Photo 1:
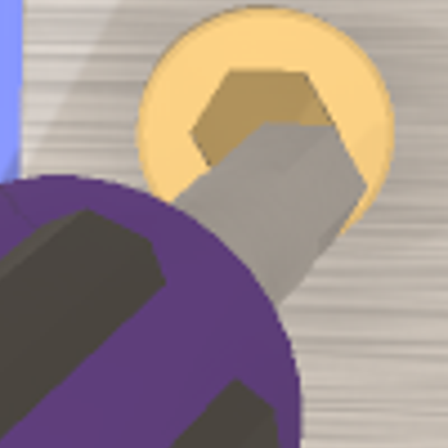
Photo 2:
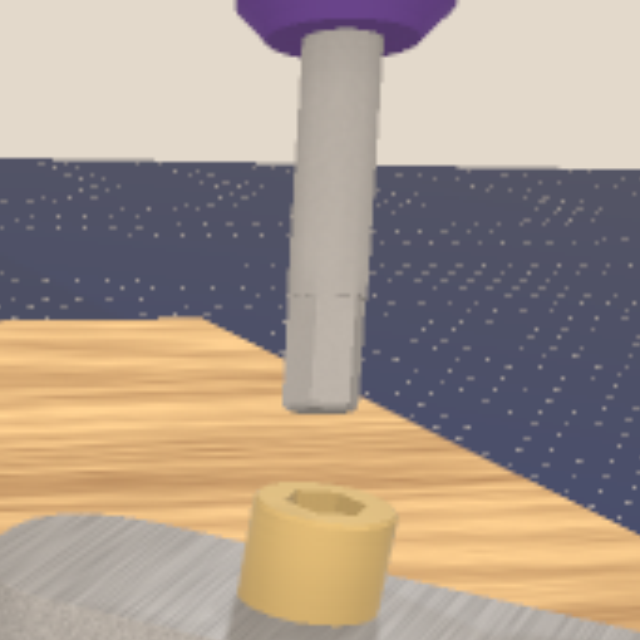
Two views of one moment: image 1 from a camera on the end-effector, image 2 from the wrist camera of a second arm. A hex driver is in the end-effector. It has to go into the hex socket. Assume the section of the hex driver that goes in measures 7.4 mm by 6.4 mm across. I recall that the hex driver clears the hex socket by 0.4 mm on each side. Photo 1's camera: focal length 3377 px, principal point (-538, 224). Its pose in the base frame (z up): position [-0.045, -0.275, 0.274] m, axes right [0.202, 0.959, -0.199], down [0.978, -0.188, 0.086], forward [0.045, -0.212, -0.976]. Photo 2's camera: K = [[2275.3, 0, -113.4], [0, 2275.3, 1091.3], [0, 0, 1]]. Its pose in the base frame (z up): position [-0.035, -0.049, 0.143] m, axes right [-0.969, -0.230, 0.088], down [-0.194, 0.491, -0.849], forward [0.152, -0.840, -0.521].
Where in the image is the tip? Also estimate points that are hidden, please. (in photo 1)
(301, 180)
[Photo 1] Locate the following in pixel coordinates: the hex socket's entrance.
(265, 134)
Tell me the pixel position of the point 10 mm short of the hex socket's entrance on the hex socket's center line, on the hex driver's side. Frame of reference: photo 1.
(271, 145)
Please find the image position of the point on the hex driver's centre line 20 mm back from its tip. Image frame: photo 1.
(186, 289)
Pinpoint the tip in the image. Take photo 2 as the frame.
(319, 411)
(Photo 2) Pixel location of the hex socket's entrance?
(326, 502)
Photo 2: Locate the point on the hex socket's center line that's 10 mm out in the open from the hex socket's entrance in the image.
(346, 398)
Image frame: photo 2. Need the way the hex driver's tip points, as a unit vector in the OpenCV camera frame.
[-0.03, 0.98, 0.18]
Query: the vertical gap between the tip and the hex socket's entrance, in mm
8.8
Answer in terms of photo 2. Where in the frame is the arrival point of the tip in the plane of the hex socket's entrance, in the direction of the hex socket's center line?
(302, 502)
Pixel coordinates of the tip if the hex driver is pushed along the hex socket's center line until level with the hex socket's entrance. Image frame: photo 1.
(294, 168)
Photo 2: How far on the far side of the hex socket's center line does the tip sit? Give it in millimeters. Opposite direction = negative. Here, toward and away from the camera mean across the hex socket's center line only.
-1.2
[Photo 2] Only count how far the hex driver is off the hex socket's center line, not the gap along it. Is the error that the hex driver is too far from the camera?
No
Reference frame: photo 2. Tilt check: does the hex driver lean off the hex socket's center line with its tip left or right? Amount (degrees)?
7° right
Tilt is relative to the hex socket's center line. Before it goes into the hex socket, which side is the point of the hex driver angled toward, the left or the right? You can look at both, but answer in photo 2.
It's angled toward the right.
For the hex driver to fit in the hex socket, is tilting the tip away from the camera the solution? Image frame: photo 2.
Yes
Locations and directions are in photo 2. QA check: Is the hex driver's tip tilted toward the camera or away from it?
The tip is tilted 20° toward the camera.
